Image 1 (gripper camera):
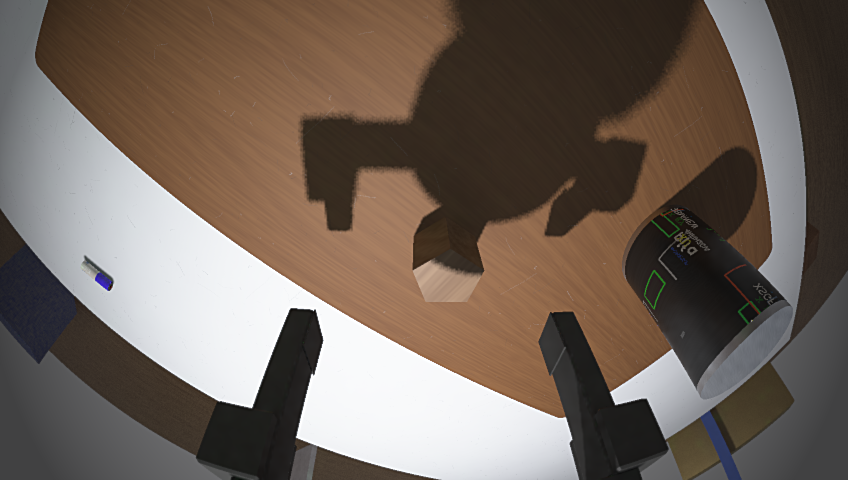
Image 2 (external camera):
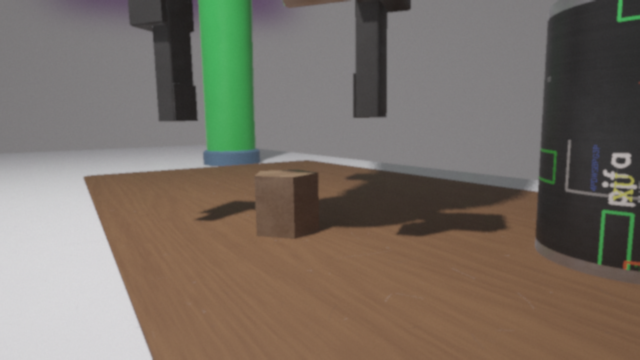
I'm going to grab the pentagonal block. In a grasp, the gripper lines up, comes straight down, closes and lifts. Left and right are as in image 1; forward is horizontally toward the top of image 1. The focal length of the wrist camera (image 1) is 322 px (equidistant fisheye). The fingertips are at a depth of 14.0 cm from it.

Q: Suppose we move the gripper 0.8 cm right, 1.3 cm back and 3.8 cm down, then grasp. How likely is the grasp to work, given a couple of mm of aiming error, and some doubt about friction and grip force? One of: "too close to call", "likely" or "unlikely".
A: likely
